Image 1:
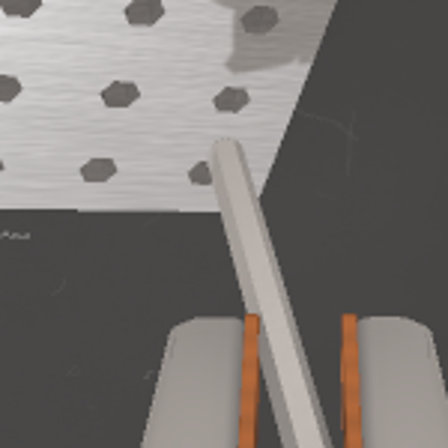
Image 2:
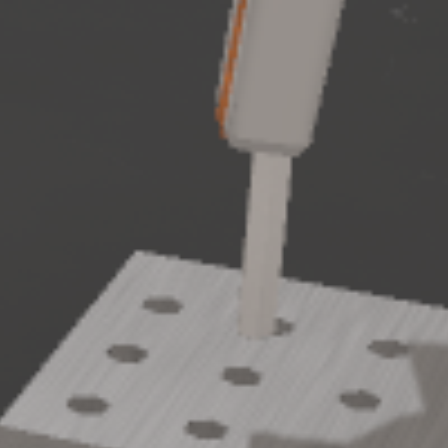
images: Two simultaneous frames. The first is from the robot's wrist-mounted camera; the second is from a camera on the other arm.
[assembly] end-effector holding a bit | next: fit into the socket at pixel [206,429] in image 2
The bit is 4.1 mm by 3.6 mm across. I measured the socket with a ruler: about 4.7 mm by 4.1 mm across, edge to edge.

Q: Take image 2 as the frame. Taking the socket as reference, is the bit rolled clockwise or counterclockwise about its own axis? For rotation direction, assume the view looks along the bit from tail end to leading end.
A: Counterclockwise
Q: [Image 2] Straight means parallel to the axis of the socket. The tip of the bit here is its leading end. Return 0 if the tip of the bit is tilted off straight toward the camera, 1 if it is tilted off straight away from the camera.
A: 1
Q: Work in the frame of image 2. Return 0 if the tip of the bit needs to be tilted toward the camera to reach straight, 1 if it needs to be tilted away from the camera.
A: 0
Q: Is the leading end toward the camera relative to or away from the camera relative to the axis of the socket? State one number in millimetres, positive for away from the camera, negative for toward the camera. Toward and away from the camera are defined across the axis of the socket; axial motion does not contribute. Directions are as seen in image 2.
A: 2.7
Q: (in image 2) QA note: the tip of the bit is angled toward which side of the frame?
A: Right
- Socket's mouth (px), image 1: (231, 100)
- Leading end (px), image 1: (223, 148)
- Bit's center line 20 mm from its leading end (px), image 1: (270, 316)
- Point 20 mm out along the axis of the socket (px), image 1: (262, 243)
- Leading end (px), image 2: (255, 330)
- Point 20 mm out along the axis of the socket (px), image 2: (231, 244)
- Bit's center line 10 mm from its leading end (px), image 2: (264, 239)
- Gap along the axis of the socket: 10.0 mm
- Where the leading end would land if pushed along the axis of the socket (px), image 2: (242, 421)
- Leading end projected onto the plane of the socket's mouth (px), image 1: (209, 81)
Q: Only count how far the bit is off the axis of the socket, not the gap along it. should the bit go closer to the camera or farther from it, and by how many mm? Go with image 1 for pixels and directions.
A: farther from the camera, 3.9 mm
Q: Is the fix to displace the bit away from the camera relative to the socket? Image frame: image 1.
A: Yes
